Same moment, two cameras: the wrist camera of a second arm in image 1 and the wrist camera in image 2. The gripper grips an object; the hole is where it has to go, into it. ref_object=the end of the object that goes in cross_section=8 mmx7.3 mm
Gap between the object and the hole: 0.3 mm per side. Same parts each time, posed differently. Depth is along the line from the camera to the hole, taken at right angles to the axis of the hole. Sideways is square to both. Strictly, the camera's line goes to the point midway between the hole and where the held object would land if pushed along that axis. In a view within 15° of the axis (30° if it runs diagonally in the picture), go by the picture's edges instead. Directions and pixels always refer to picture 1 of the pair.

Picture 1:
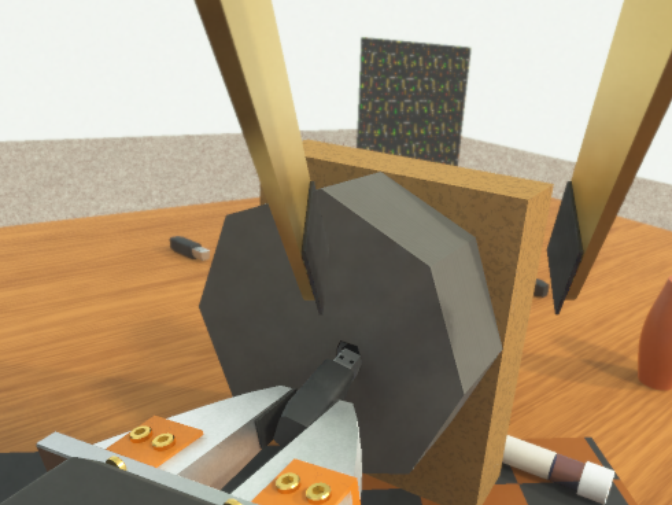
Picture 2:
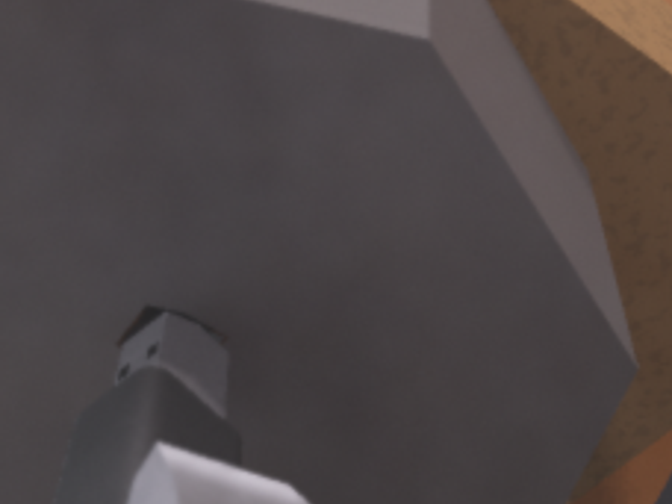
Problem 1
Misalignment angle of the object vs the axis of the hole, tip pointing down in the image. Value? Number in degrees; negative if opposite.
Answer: -9
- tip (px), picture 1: [349, 360]
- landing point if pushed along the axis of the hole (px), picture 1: [355, 356]
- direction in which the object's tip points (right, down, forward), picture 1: [0.26, -0.42, 0.87]
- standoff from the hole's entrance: 3 mm

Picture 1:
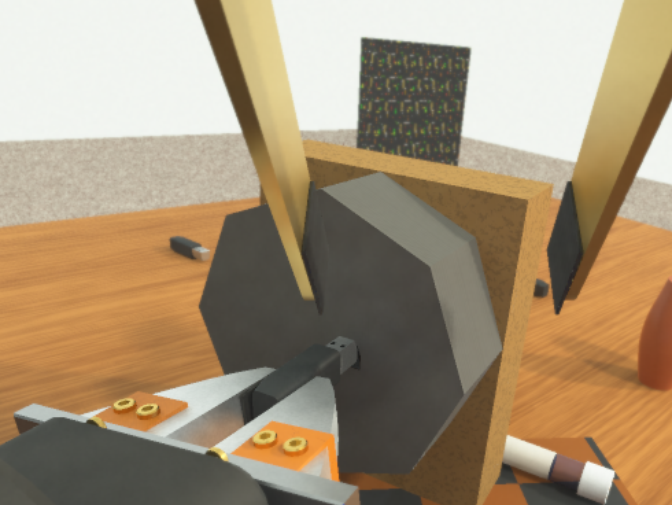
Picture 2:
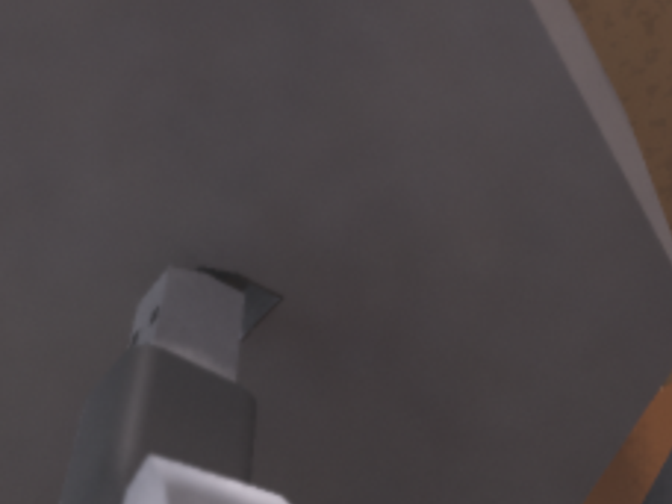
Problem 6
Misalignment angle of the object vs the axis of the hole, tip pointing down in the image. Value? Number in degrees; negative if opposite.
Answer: -1
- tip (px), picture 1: [346, 347]
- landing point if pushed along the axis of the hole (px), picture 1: [350, 345]
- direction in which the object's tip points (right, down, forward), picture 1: [0.41, -0.36, 0.84]
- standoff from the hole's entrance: 2 mm

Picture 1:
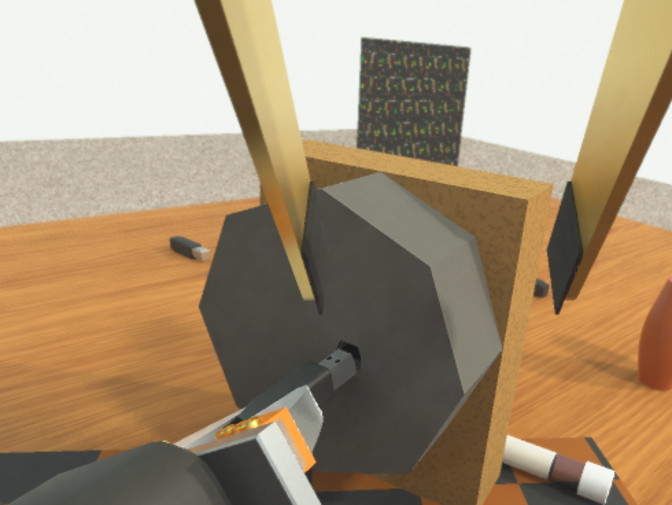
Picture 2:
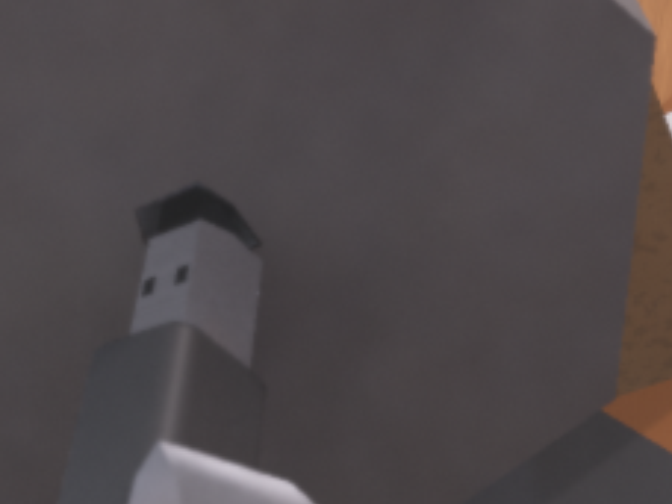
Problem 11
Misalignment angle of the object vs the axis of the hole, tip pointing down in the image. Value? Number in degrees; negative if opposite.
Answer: 0
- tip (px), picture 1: [346, 360]
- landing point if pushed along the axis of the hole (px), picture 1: [348, 358]
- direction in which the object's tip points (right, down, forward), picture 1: [0.57, -0.46, 0.68]
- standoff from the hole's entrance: 1 mm
